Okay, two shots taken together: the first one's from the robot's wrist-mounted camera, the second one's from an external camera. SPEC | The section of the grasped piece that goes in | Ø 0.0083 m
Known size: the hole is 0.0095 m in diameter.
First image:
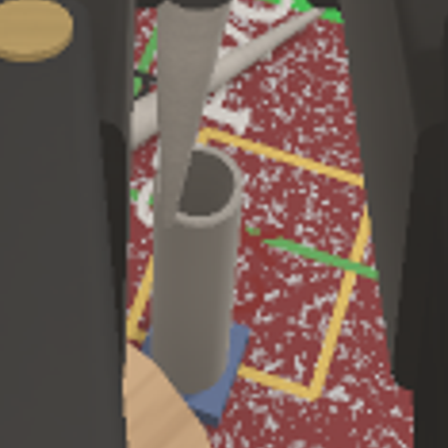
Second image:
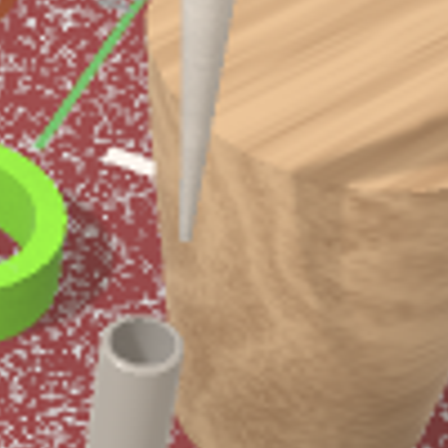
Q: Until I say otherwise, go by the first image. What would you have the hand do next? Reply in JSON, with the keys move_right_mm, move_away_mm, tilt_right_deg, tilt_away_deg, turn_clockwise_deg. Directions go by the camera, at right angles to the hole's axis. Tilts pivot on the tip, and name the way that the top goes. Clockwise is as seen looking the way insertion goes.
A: {"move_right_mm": 3.9, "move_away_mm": 10.9, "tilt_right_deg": -3, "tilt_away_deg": 0, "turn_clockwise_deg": 0}
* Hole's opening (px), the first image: (198, 183)
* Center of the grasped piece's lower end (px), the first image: (166, 222)
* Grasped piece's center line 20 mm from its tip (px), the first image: (176, 141)
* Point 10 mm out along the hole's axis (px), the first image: (200, 146)
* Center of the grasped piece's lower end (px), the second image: (185, 238)
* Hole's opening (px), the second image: (142, 342)
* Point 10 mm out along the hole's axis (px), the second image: (150, 291)
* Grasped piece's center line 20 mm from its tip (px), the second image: (195, 131)
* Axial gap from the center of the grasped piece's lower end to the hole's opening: 10.7 mm
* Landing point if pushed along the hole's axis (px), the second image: (176, 293)
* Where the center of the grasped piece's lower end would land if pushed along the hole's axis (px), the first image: (165, 261)
